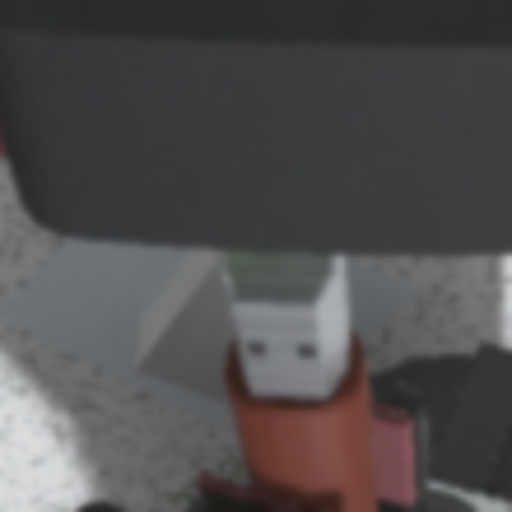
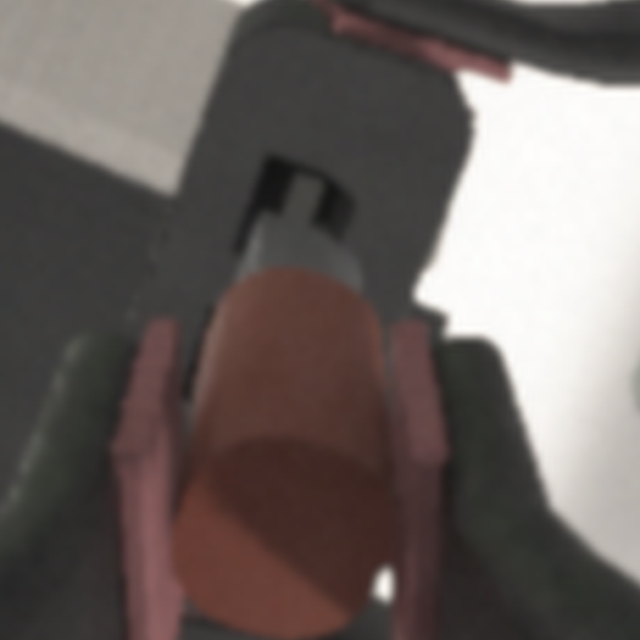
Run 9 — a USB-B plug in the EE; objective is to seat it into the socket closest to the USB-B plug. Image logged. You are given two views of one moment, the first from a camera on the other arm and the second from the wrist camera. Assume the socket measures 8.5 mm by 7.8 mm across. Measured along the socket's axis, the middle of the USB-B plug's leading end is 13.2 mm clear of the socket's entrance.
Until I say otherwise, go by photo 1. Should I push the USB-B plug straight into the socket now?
Yes. It's lined up and straight, so slide it straight in.
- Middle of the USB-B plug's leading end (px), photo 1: (279, 262)
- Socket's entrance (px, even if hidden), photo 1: (259, 127)
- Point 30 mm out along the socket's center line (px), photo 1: (300, 394)
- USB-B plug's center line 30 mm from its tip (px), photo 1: (313, 475)
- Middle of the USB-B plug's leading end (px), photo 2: (294, 280)
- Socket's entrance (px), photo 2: (296, 219)
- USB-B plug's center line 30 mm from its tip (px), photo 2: (285, 494)
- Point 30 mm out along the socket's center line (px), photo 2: (289, 383)
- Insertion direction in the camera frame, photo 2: [0.01, -0.24, 0.97]
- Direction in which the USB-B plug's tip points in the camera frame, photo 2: [0.01, -0.24, 0.97]
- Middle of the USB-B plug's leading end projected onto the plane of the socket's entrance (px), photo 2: (296, 219)
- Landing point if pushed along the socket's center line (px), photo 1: (260, 127)
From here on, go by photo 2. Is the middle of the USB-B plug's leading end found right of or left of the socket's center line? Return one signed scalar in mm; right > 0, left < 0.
0.0
